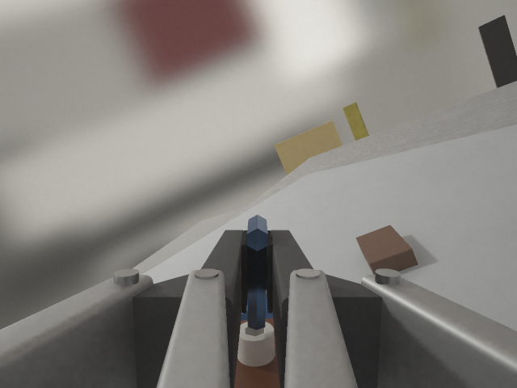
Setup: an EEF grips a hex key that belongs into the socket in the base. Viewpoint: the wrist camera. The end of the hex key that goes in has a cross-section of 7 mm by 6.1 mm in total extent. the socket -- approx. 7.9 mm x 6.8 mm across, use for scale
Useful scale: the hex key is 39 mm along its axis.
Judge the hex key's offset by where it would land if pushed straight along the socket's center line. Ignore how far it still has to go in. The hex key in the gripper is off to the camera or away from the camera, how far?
To the camera, 1.8 mm.
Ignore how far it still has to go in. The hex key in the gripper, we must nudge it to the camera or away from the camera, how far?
Away from the camera, 1.8 mm.
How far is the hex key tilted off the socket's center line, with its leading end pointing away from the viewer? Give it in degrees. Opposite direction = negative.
3
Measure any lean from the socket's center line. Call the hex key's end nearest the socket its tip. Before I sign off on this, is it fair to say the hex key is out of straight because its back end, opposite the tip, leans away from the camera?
No
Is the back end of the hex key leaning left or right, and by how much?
Right, 3°
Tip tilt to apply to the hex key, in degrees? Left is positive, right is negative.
-3°
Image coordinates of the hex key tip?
(256, 325)
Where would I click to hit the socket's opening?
(254, 330)
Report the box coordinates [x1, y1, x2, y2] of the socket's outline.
[245, 324, 264, 336]
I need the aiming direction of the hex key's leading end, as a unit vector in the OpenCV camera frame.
[-0.01, 0.98, 0.21]
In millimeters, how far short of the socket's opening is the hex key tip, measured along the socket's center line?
2.9 mm
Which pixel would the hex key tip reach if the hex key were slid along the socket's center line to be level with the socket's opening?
(256, 332)
